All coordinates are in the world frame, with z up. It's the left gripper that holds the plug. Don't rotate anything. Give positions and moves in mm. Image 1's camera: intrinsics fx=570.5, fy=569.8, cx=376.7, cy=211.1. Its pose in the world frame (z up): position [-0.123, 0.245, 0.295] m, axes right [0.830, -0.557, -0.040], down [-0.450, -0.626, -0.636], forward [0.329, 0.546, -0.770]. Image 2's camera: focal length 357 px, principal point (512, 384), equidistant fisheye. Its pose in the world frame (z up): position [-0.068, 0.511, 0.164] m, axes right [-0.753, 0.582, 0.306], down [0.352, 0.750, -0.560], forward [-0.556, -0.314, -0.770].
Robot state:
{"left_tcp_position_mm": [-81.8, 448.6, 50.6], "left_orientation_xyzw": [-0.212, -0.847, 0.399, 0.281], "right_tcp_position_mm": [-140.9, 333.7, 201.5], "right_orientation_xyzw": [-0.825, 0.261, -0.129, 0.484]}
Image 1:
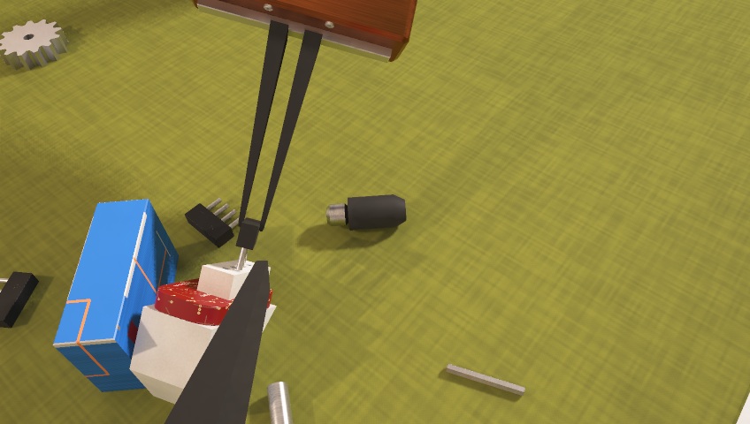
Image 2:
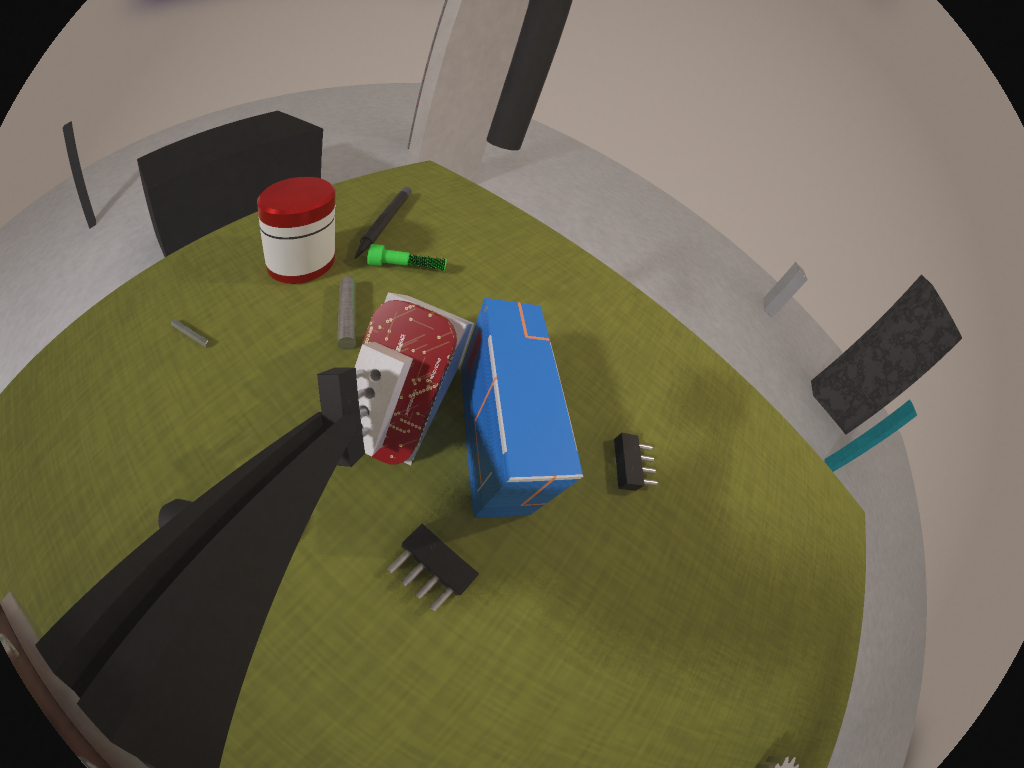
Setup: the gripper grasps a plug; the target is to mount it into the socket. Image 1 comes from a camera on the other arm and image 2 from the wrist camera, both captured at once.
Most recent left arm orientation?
[-0.212, -0.847, 0.399, 0.281]
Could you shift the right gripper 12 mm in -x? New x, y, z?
[-152.9, 333.7, 201.5]
